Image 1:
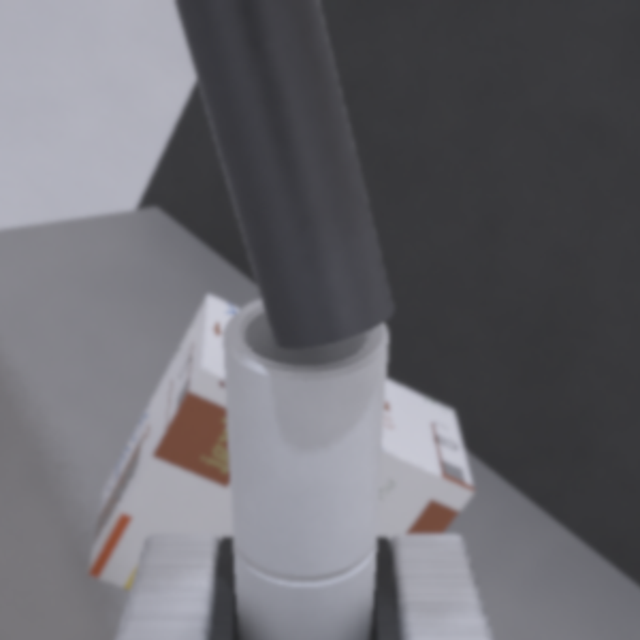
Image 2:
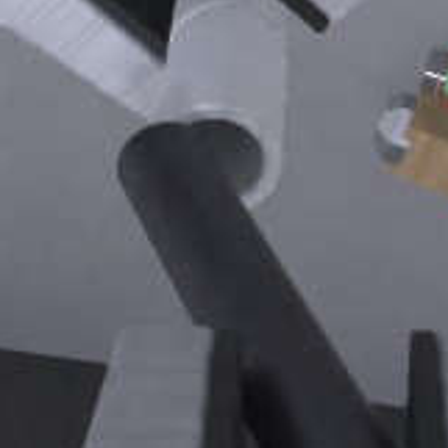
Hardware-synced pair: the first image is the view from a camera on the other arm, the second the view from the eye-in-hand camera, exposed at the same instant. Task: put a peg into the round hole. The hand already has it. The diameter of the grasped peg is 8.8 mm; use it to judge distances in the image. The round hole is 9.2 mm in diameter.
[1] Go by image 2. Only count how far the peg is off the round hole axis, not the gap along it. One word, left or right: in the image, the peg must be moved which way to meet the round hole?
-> right
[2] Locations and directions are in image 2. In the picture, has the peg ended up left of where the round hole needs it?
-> Yes
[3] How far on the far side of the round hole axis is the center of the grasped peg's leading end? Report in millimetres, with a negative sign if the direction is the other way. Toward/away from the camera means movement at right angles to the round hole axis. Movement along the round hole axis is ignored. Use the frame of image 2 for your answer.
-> -1.2
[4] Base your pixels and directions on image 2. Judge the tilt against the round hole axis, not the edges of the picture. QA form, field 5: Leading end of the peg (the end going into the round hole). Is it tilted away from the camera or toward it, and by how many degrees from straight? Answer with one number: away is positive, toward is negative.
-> 4°
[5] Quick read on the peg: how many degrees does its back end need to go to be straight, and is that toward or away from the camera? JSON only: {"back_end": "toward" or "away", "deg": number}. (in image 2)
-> {"back_end": "away", "deg": 4}
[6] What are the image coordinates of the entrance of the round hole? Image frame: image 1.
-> [305, 329]
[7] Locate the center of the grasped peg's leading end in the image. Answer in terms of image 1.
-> [333, 325]
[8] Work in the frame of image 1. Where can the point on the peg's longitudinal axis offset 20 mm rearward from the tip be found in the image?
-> [253, 24]
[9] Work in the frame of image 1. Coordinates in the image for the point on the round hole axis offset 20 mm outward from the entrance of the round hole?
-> [306, 56]
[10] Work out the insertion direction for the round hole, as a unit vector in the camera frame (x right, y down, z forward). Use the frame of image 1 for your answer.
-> [-0.01, 0.75, 0.66]
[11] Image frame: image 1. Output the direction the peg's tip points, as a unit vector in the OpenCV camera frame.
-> [0.26, 0.87, 0.42]
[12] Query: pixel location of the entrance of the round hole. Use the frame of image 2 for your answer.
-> [215, 162]
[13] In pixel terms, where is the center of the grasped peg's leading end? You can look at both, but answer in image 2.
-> [162, 163]
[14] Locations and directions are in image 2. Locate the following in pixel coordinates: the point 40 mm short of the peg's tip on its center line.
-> [321, 439]
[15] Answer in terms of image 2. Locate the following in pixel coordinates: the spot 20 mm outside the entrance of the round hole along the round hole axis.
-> [202, 291]
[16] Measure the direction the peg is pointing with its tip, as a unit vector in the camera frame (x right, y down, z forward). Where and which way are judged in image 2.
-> [-0.36, -0.59, 0.72]
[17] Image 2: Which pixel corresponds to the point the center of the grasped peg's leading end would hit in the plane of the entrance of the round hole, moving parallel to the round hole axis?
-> [165, 144]
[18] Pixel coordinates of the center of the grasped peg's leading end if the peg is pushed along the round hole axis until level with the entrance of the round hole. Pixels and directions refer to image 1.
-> [332, 363]
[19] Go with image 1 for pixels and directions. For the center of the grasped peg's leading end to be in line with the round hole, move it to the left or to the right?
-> Left
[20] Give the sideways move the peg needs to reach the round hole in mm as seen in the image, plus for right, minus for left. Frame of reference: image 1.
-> -2.0 mm
